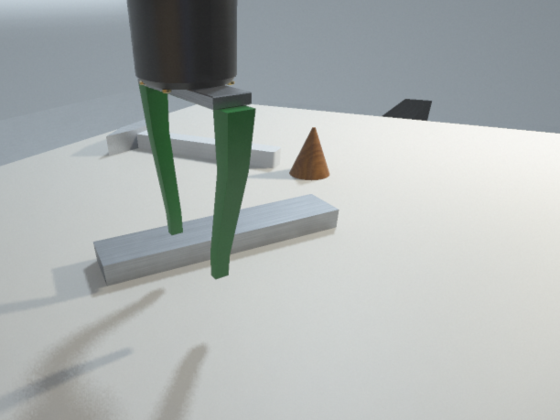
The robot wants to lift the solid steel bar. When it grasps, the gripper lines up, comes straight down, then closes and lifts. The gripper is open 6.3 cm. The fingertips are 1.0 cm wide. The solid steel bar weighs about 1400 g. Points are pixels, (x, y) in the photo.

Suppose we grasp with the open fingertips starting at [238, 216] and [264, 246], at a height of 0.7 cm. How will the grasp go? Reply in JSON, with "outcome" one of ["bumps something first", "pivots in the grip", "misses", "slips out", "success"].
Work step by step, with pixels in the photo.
Way in: clear.
The fingers overlap it by 1.1 cm from their tips.
Width at the pads: 4.3 cm
Once gripped, the pads press on it about 5° from head-on.
Weight: about 1400 g
Center of mass: [222, 234], 2.8 cm horizontally from the middle of where it's gripped
That's more twist than the pads can resist.
Answer: {"outcome": "pivots in the grip"}
